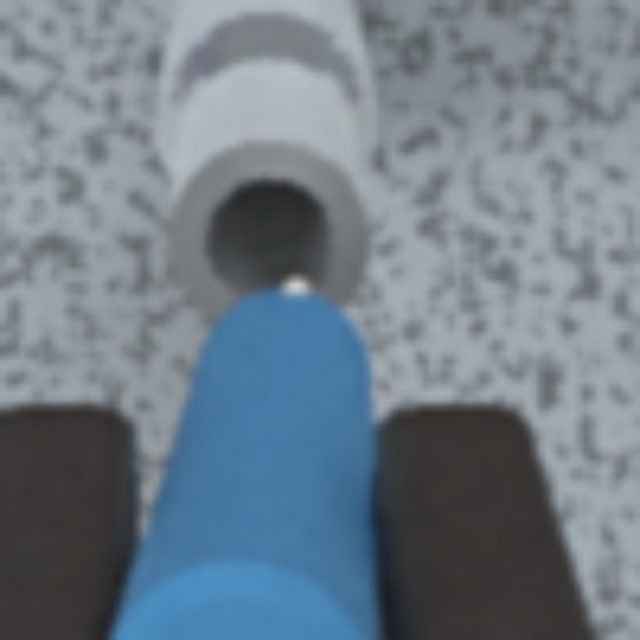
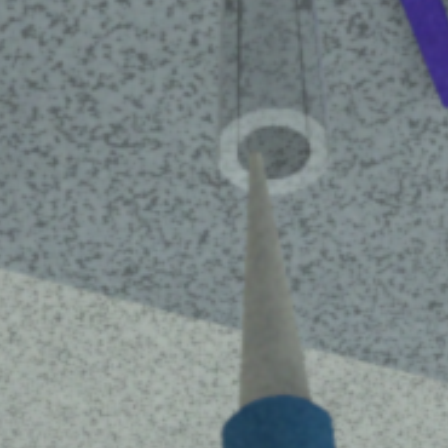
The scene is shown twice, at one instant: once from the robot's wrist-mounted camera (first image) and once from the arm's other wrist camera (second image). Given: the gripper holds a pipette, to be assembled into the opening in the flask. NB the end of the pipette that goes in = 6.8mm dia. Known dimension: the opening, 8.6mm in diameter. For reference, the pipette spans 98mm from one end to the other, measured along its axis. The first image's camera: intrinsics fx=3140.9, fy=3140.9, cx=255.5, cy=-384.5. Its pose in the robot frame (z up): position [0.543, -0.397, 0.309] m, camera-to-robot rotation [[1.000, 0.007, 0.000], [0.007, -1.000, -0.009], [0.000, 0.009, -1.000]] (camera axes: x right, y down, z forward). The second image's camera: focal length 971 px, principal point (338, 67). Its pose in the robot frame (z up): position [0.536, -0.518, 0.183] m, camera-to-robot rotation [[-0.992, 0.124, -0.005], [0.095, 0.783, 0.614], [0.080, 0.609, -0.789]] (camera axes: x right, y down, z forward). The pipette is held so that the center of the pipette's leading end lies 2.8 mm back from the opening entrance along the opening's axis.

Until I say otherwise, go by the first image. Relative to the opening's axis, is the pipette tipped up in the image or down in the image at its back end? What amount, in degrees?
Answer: up, 4°

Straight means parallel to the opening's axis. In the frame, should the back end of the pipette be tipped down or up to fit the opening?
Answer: down
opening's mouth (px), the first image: (269, 241)
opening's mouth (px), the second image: (274, 153)
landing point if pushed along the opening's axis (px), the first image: (296, 280)
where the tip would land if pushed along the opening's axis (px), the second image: (255, 138)
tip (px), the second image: (255, 154)
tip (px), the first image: (296, 290)

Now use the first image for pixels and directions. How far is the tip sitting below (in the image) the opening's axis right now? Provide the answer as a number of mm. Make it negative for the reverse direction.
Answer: 2.6

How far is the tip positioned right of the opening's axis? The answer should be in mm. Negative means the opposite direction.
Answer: 1.8
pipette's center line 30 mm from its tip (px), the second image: (274, 396)
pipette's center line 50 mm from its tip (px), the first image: (275, 438)
